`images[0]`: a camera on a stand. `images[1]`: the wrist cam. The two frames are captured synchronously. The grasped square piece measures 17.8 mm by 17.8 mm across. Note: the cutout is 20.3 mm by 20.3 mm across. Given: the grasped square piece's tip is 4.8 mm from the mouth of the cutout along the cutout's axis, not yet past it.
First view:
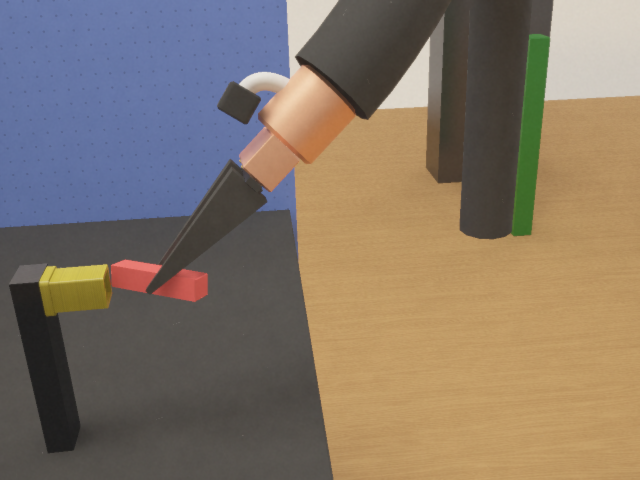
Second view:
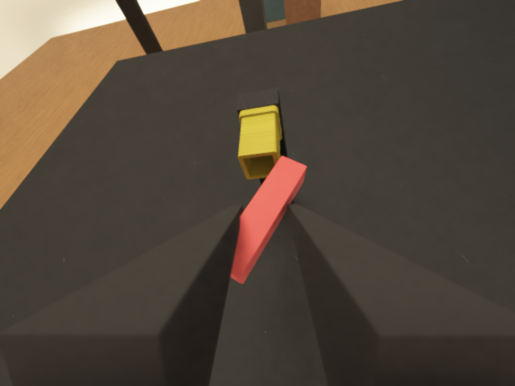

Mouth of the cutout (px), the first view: (107, 286)
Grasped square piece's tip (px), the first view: (117, 272)
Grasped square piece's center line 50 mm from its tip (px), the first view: (170, 281)
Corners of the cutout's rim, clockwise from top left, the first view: (107, 268), (111, 291), (107, 303), (103, 280)
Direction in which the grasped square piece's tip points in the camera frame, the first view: [-0.92, -0.13, 0.37]
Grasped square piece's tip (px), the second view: (293, 168)
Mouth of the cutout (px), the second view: (260, 166)
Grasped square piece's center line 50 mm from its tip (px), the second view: (254, 229)
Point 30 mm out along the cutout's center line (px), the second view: (259, 203)
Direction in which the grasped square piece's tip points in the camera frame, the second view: [0.52, -0.76, 0.39]
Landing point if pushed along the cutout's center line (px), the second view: (293, 162)
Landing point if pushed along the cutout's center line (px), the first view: (111, 273)
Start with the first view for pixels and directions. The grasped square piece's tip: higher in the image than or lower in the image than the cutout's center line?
Higher
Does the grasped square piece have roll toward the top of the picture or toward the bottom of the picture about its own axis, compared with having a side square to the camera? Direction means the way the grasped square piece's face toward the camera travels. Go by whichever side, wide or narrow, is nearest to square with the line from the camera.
Down
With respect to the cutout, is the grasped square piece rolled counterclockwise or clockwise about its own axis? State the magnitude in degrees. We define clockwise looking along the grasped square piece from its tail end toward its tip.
Clockwise, 10°
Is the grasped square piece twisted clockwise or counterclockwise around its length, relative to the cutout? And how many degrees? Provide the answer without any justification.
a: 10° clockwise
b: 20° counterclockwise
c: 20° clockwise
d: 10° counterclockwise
a
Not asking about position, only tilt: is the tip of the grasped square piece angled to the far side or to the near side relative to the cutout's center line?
Far side
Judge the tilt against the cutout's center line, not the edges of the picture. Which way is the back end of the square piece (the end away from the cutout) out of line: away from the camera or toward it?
Toward it
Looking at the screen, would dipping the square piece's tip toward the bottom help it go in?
Yes
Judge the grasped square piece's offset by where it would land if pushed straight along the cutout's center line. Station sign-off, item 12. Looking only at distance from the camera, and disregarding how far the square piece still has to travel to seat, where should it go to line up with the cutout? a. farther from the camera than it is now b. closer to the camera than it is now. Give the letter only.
b
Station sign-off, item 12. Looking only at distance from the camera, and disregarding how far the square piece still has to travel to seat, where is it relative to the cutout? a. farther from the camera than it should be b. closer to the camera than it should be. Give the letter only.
a
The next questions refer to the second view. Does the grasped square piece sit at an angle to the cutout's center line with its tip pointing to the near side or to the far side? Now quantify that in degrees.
Near side, 4°
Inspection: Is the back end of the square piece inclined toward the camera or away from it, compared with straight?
The back end is inclined 4° away from the camera.
